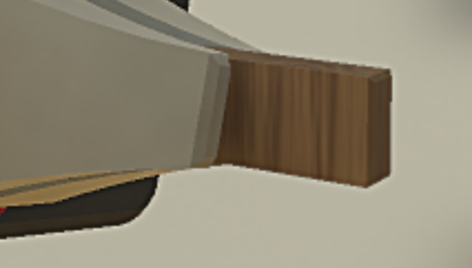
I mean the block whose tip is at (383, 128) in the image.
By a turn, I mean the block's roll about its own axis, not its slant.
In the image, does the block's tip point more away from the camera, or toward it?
toward
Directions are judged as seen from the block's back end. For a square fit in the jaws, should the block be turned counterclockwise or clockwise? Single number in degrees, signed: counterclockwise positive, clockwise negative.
15
